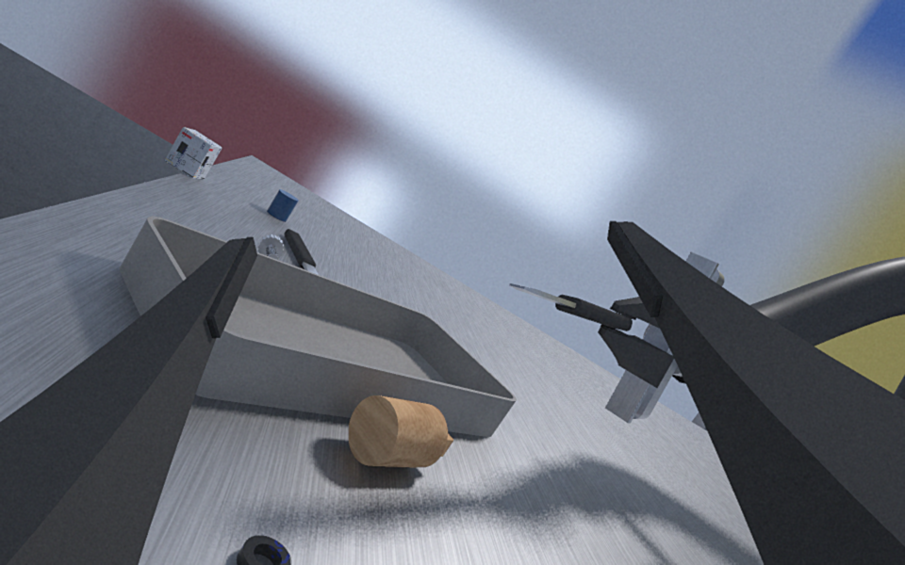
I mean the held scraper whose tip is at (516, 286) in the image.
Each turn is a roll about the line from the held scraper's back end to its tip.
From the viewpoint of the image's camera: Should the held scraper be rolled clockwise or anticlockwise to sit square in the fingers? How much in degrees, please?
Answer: Clockwise, 14°

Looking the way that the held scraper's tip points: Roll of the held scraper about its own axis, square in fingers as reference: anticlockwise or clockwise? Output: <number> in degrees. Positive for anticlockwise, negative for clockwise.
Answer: -14

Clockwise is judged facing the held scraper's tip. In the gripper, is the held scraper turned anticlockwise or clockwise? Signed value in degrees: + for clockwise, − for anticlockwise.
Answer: -14

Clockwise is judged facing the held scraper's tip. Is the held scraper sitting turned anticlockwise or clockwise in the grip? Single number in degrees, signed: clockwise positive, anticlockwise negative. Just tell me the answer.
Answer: -14
